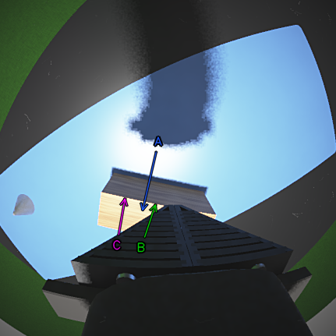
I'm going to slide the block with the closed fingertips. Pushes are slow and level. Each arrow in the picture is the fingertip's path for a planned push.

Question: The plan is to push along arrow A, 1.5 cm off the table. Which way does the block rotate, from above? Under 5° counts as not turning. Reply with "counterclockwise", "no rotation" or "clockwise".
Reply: counterclockwise
